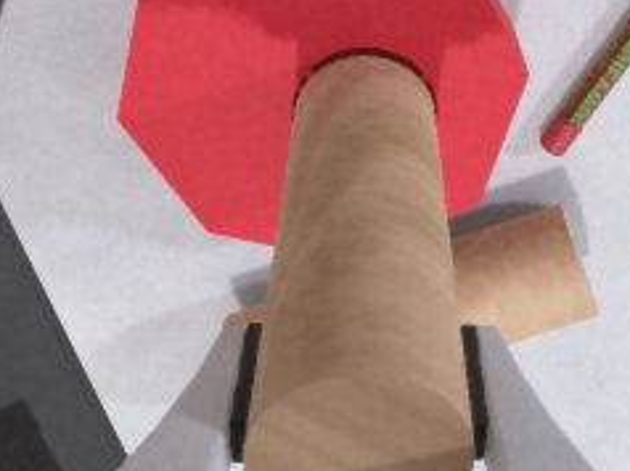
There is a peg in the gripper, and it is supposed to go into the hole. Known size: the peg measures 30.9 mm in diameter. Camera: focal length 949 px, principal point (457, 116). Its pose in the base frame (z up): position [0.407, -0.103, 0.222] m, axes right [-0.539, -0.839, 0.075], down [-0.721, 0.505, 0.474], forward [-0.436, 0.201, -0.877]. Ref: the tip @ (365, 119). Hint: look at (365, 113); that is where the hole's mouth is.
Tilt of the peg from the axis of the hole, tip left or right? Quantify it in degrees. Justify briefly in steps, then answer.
Tip at (365, 119)
50 mm back along its center line: (363, 255)
If it were straight, that would be at (362, 255)
The difference has a component of 1.1 px right
At about 5.73 px/mm, that's 1.1 / 5.73 = 0.2 mm
Its tail end leans asin(0.2 / 50) = 0° that way
Answer: 0 degrees
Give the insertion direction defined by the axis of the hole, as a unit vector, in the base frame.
[0.00, 0.00, -1.00]
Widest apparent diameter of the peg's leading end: 140 px
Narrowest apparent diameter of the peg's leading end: 122 px
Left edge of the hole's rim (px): (291, 111)
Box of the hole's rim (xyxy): [291, 47, 437, 175]
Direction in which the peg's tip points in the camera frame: [-0.08, -0.48, 0.88]
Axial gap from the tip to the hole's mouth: 2.7 mm
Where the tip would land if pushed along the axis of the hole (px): (365, 113)
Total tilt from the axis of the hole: 0 degrees
